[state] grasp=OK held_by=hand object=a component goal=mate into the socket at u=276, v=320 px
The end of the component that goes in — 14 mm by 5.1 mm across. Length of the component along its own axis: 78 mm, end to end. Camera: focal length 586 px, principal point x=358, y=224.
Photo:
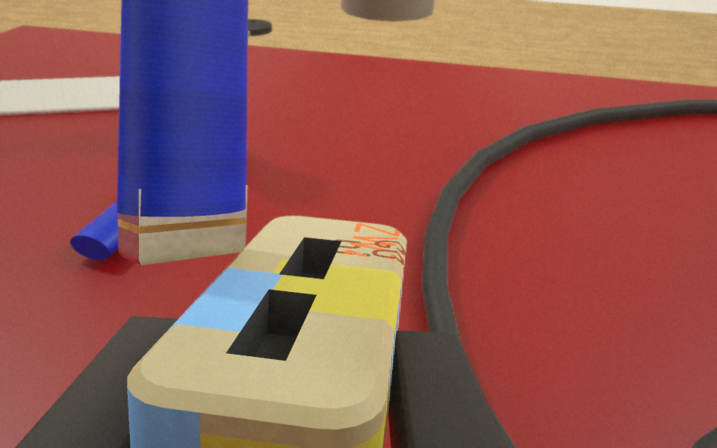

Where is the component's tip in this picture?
x=184, y=254
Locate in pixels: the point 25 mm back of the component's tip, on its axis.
x=188, y=40
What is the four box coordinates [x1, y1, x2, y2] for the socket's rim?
[225, 289, 316, 360]
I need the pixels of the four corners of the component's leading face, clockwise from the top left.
x=121, y=256, x=221, y=244, x=242, y=251, x=141, y=265
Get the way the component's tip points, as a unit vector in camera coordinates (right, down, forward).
[-0.07, 0.98, 0.17]
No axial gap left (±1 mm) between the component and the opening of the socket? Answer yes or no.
yes
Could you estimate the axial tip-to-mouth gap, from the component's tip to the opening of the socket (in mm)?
1.0 mm
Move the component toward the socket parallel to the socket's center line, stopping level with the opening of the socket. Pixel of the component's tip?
x=184, y=261
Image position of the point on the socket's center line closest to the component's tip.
x=276, y=311
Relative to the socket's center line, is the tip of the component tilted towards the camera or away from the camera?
towards
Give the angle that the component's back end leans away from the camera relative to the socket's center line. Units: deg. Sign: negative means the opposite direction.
+7
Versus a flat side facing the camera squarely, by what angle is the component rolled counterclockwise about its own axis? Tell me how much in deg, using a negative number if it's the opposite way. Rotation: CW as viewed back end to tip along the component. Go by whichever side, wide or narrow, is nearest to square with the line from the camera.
+30
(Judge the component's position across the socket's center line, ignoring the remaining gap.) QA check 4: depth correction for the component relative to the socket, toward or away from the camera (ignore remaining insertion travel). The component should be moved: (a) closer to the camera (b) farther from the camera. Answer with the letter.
a
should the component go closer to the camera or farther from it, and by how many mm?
closer to the camera, 16.4 mm
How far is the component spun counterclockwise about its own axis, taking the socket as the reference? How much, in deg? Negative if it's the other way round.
-38
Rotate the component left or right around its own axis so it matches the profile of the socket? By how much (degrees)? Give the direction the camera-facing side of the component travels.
right, 38°
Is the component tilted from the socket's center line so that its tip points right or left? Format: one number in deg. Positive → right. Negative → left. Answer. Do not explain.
-1
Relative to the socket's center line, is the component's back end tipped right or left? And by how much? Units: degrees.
right, 1°
